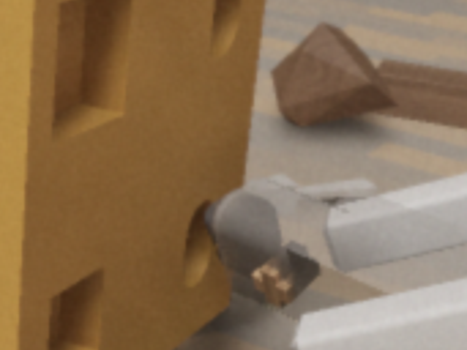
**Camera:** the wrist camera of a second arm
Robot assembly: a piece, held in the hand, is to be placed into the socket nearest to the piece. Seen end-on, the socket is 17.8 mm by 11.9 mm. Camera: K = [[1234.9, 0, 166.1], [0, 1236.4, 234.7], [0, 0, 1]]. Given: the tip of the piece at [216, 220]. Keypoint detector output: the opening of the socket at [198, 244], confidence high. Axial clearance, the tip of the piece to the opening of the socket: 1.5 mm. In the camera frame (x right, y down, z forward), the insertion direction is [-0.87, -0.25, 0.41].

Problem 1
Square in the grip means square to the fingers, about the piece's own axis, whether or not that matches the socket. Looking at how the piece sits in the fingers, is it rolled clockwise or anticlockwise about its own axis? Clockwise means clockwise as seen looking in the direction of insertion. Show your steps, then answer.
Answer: Across its tip, its midline runs from [206, 229] to [225, 212]
Square in the fingers, that would run from [206, 224] to [226, 217]
So it's rolled about 22° anticlockwise
Final answer: Anticlockwise
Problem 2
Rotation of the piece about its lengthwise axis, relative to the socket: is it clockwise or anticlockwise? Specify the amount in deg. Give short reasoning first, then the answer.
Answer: Across its tip, its midline runs from [206, 229] to [225, 212]
Matched to the socket, that would run from [206, 223] to [226, 217]
So it's rolled about 25° anticlockwise
Final answer: 25 deg anticlockwise
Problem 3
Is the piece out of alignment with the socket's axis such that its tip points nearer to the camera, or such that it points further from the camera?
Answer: Further
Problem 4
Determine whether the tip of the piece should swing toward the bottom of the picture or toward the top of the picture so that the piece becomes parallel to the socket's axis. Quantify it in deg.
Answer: 7 deg down
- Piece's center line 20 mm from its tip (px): [294, 255]
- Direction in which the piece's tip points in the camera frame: [-0.70, -0.33, 0.64]
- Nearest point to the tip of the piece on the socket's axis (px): [206, 246]
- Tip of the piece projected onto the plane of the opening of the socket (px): [209, 218]
